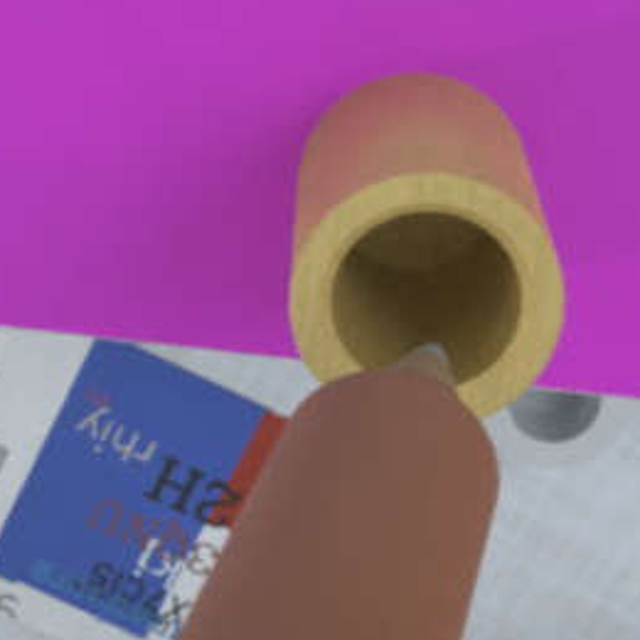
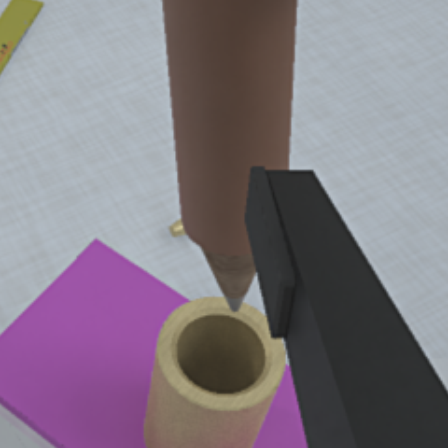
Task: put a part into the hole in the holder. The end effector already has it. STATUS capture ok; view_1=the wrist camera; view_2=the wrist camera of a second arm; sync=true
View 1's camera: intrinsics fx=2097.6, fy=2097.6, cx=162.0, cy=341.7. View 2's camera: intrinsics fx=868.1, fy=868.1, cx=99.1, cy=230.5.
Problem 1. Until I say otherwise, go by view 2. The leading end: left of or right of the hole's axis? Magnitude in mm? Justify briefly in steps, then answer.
Leading end at [235, 308], hole at [221, 350]
Gap along the axis ≈ 15.5 mm
Pushed straight in, it lands at [223, 346]
Its miss has a component of 1.2 px right
Scale that way ≈ 4.86 px/mm
Offset = 1.2 / 4.86 = 0.2 mm
=> right, 0.2 mm
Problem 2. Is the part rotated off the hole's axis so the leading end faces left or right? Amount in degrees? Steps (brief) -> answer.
Leading end at [235, 308]
50 mm back along its center line: [231, 116]
If it were straight, that would be at [285, 134]
The difference has a component of 57.5 px left
At about 6.74 px/mm, that's 57.5 / 6.74 = 8.5 mm
Its tail end leans asin(8.5 / 50) = 10° that way, so its leading end points right
=> right, 10°
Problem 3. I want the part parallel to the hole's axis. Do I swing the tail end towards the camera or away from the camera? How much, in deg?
towards, 2°
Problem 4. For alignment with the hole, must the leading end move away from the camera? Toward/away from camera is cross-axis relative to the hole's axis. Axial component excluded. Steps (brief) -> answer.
View 2: leading end at [235, 308], hole at [221, 350]
View 1: leading end at [433, 352], hole at [426, 306]
Let g be the gap along the axis, d the offset away from view 2's camera, and s the offset to the right in view 2
s ≈ 0.2 mm
In view 2 it looks 8.5 mm out along the axis: 0.49 g + 0.87 d = 8.5
In view 1 it looks 4.2 mm out along the axis: 0.33 g - 0.94 d - 0.1 s = 4.2
Solving: g = 15.6 mm, d = 1.0 mm
=> no
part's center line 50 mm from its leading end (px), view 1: [336, 605]
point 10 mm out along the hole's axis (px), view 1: [430, 341]
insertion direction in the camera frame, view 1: [0.08, -0.35, 0.94]
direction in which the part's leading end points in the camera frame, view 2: [0.13, 0.65, 0.75]
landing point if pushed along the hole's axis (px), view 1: [426, 296]
